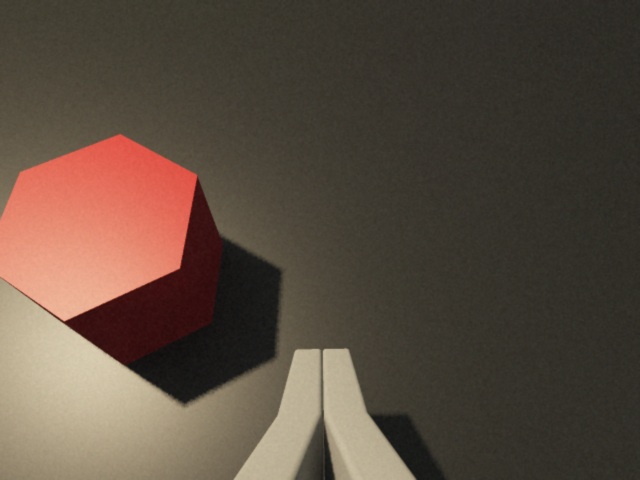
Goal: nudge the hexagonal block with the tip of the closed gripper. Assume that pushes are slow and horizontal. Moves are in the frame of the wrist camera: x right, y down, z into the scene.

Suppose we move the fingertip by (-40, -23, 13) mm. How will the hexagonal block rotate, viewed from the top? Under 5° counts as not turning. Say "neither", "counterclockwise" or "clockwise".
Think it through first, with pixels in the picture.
The push goes from (322, 382) to (155, 272).
In the picture, it goes mostly left.
The center of mass is at (122, 252). Projected to the push's height, it's at (116, 244).
The push's line passes through the center of mass.
Pushing left, through the center of mass, slides it with almost no turn.
Answer: neither

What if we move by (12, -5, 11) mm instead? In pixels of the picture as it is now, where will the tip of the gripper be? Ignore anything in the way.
(375, 347)
